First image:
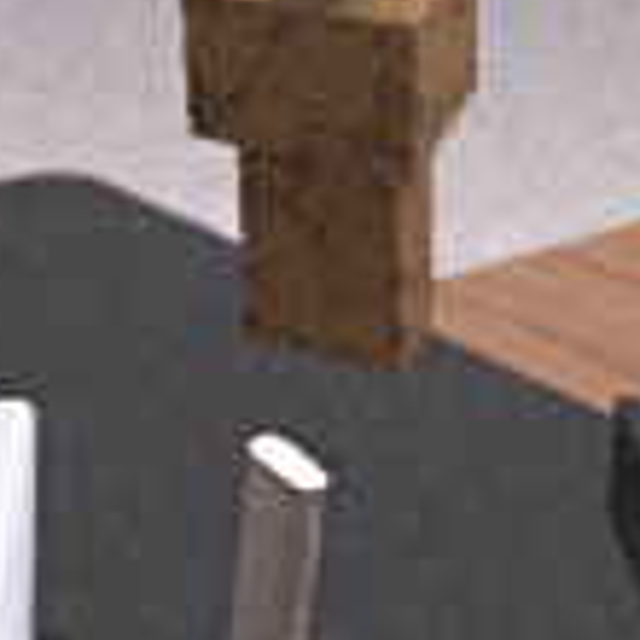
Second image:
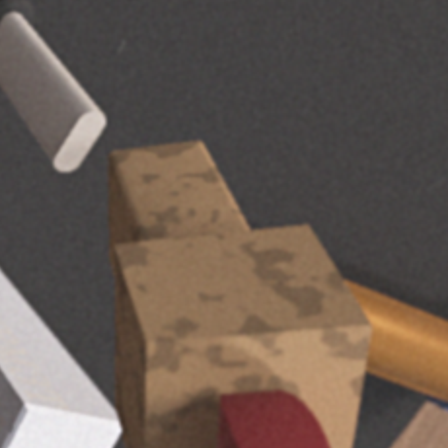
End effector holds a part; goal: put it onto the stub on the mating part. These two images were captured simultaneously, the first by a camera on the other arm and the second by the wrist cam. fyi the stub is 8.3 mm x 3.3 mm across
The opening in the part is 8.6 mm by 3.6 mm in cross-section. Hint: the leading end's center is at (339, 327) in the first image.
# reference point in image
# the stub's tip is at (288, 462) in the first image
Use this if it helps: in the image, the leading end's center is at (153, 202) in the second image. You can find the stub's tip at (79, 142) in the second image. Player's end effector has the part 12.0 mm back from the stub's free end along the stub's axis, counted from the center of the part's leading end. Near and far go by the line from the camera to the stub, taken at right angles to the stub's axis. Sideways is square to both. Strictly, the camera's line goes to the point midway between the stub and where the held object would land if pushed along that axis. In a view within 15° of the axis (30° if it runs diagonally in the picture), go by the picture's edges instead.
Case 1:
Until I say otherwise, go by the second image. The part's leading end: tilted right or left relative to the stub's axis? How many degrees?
8 degrees right
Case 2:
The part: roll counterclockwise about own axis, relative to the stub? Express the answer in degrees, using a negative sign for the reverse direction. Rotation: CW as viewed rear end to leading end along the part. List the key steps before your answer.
Across its leading end, its midline runs from (107, 207) to (199, 197)
Matched to the stub, that would run from (115, 186) to (191, 218)
So it's rolled about 33° counterclockwise
Answer: 33
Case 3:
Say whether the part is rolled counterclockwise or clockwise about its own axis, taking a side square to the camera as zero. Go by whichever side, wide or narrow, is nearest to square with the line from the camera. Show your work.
Across its leading end, its midline runs from (107, 207) to (199, 197)
Square to the camera, that would run from (110, 219) to (198, 186)
So it's rolled about 18° clockwise
Answer: clockwise
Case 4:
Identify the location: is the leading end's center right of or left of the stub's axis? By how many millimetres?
2.3 mm right
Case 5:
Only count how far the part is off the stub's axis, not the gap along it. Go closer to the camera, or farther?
Closer.
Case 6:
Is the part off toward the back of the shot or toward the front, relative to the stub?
Toward the back
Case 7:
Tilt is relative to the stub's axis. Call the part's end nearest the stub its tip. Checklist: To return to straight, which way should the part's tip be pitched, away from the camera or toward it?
The tip should be pitched 9° toward the camera.
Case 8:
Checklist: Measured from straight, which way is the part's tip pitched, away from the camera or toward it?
The tip is pitched 9° away from the camera.
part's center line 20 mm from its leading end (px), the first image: (334, 129)
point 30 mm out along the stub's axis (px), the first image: (327, 143)
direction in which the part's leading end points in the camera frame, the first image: [0.07, 0.91, 0.40]
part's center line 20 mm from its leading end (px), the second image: (199, 313)
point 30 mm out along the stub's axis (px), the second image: (196, 297)
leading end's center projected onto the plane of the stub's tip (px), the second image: (110, 148)
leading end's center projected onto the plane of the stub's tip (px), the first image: (323, 450)
